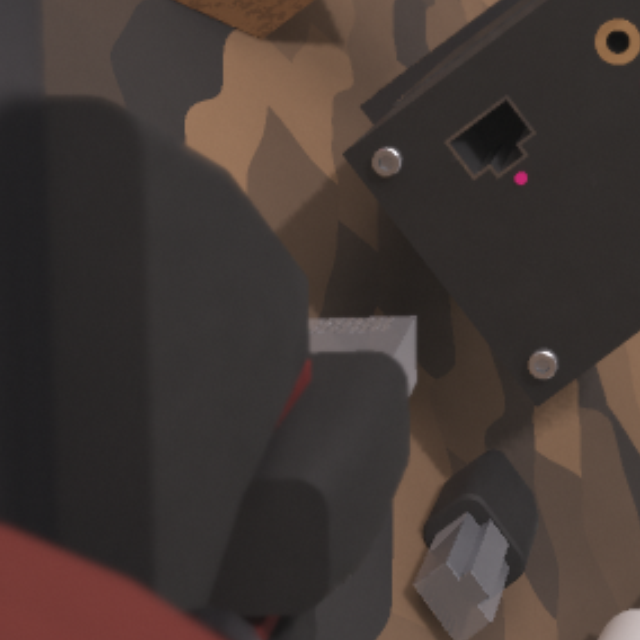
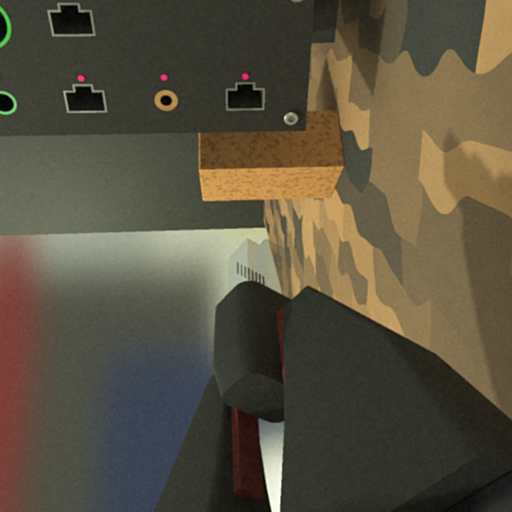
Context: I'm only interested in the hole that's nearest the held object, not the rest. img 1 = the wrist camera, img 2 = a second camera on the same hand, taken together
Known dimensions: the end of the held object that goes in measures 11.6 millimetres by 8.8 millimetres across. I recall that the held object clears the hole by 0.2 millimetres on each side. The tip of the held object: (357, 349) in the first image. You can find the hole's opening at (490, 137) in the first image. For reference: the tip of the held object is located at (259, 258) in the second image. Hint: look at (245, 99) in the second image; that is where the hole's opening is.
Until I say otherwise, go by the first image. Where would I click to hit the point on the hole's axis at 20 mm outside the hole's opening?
(467, 171)
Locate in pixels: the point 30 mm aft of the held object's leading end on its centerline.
(257, 511)
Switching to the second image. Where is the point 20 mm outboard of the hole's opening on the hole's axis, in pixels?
(248, 127)
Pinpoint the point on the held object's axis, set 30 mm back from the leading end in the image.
(264, 374)
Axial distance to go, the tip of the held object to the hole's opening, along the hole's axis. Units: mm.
81.2 mm
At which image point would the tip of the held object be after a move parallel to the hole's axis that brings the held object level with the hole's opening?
(244, 96)
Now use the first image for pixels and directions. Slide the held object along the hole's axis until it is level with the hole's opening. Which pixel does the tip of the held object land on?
(495, 141)
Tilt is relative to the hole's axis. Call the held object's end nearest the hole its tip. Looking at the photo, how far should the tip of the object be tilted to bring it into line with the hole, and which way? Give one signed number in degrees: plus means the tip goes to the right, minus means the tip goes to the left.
2°
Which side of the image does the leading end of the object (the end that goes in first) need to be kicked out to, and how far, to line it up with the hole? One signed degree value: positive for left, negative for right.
-2°
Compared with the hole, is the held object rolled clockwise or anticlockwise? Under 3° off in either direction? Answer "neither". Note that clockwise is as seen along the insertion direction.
Clockwise
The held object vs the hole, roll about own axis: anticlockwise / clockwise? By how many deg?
Clockwise, 36°
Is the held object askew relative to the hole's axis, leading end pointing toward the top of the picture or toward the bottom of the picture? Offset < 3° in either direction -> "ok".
ok
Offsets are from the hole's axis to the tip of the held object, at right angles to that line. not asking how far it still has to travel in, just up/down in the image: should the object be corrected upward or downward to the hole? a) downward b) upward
b
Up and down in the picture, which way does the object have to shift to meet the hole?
Up
